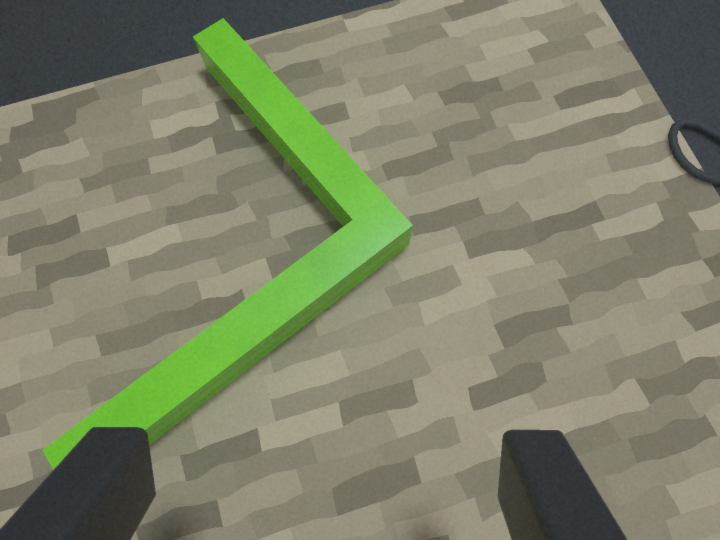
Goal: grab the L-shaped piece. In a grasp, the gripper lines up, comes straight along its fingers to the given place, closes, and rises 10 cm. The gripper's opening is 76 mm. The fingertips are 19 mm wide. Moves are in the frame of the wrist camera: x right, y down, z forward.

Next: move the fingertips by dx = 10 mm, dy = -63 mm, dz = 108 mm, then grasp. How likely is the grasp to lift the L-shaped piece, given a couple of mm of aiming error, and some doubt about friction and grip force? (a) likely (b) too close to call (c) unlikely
b

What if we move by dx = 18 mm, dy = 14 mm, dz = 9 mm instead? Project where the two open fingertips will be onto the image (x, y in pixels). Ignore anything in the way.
(244, 509) and (566, 512)

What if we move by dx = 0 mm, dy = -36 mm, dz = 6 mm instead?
(163, 298) and (491, 299)

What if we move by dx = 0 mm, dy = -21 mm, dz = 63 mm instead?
(226, 333) and (449, 333)

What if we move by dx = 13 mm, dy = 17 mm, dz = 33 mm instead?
(244, 480) and (514, 483)

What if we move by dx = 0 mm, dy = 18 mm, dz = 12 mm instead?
(172, 521) and (486, 524)
